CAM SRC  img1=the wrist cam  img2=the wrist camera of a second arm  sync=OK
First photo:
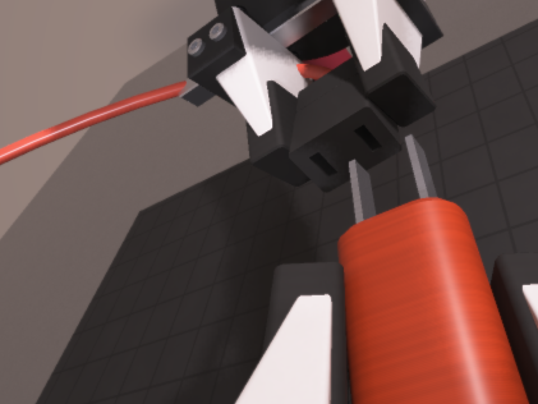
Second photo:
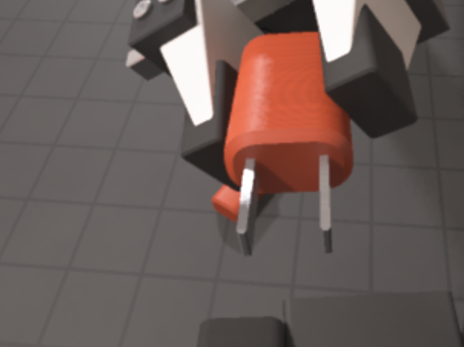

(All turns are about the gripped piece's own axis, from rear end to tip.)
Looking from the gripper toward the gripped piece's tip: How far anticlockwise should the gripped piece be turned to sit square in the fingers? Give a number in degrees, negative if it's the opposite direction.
-28
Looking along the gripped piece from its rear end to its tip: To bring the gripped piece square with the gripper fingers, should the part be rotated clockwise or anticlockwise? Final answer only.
Clockwise
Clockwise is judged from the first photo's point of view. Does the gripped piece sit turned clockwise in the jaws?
No
